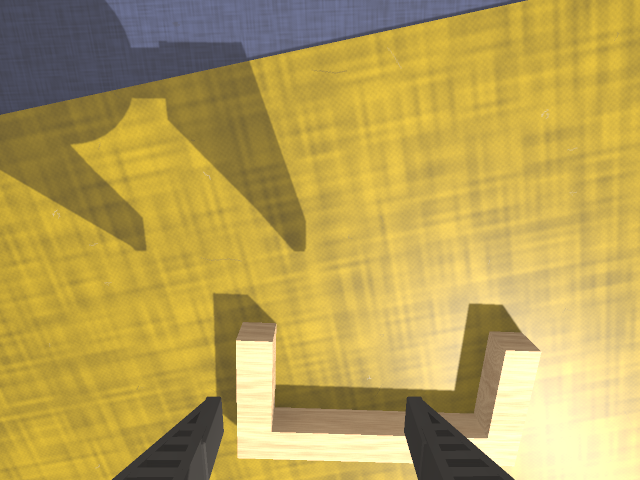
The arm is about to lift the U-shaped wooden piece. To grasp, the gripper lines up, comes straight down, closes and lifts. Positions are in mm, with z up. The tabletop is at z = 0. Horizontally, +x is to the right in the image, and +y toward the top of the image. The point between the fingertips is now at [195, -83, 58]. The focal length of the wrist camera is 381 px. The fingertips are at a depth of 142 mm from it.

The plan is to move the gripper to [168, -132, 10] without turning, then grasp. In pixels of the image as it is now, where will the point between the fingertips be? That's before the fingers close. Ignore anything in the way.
[263, 426]

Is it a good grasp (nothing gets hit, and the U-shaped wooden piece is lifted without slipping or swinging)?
No

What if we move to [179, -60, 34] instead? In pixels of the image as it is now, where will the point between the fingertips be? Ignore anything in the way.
[274, 327]

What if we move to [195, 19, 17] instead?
[313, 131]

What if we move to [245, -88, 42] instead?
[432, 394]

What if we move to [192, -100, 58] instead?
[305, 451]

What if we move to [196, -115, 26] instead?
[315, 421]

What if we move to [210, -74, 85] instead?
[364, 453]
